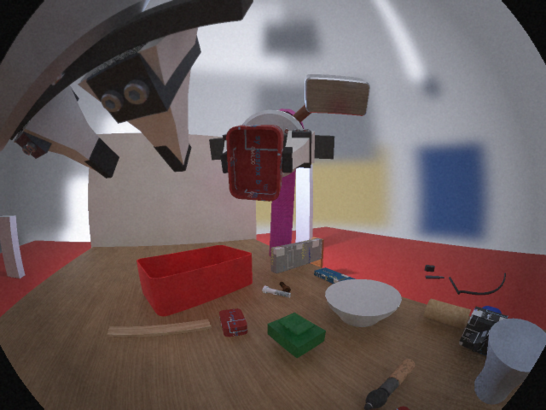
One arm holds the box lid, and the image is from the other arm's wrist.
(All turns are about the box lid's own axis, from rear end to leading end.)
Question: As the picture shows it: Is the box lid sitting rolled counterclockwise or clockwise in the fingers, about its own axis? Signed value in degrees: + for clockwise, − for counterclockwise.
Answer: 3

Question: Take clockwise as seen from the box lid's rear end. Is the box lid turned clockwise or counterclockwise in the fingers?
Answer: counterclockwise

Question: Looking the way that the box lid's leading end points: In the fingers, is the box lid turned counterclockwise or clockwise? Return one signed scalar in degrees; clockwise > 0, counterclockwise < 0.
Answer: -3

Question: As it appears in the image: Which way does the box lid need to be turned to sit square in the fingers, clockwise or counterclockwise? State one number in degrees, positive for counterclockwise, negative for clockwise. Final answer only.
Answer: 3
